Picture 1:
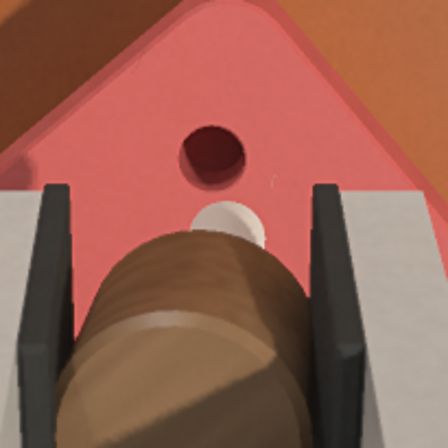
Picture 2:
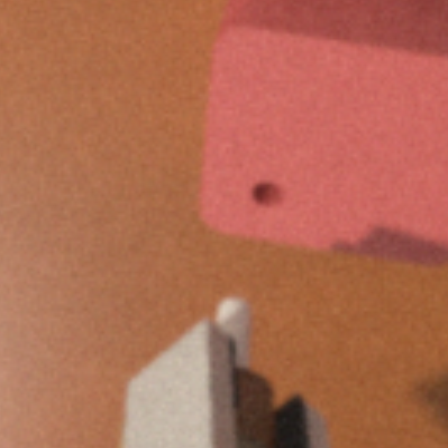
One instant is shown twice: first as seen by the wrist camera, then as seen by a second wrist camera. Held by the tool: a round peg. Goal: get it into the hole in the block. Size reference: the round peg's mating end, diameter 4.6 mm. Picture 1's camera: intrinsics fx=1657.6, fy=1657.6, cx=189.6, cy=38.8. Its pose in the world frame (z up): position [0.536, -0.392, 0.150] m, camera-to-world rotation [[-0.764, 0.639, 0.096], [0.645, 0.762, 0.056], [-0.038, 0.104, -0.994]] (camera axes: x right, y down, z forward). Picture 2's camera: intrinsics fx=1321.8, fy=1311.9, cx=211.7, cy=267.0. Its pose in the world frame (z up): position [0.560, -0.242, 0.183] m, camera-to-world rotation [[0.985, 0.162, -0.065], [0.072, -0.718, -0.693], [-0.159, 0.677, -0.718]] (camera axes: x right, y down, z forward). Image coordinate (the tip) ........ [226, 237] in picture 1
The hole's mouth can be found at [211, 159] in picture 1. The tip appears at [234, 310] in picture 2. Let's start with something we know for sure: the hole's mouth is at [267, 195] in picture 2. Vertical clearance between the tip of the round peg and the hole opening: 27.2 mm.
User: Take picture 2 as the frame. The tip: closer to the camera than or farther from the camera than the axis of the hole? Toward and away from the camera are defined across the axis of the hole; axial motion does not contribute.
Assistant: Closer
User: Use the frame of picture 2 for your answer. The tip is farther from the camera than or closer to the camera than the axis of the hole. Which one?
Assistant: Closer
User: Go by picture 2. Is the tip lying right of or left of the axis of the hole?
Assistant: Left
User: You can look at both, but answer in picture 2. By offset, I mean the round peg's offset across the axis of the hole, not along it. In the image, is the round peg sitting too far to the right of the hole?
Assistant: No
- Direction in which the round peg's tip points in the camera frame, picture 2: [0.05, -0.67, 0.74]
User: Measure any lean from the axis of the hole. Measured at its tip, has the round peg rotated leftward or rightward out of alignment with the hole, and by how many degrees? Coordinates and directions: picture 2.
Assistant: Leftward, 6°
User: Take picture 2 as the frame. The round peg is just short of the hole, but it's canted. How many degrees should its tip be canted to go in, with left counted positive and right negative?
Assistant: -6°
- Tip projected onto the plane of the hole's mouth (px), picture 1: [232, 158]
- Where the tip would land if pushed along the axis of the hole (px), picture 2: [260, 189]
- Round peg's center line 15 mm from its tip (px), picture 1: [204, 330]
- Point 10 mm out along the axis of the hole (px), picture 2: [259, 236]
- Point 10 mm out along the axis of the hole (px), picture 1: [208, 184]
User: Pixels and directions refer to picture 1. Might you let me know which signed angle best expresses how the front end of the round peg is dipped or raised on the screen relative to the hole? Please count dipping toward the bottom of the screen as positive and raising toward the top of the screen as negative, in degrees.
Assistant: -6°
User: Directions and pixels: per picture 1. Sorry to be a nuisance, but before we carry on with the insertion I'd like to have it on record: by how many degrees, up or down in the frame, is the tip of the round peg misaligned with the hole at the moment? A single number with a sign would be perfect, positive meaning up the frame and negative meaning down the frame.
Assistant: +6°
